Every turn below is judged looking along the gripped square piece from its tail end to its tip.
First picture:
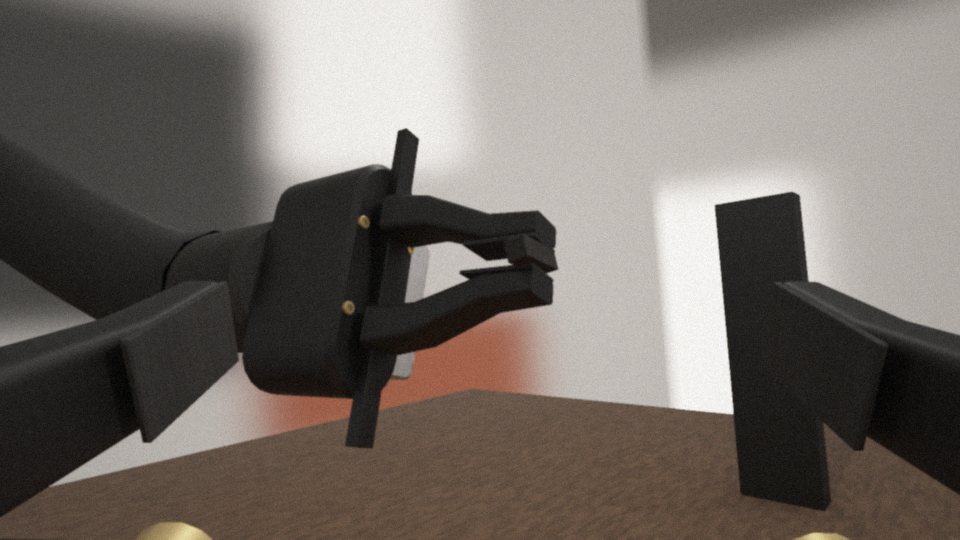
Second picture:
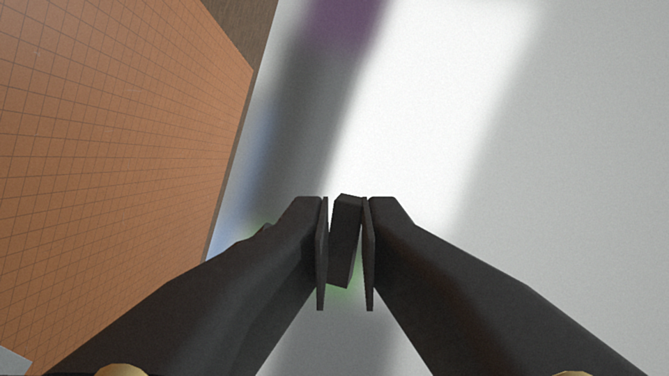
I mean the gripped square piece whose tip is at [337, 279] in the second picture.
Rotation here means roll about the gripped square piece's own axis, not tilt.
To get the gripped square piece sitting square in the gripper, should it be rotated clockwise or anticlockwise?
Anticlockwise
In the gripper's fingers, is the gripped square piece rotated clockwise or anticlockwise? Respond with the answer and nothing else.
Clockwise
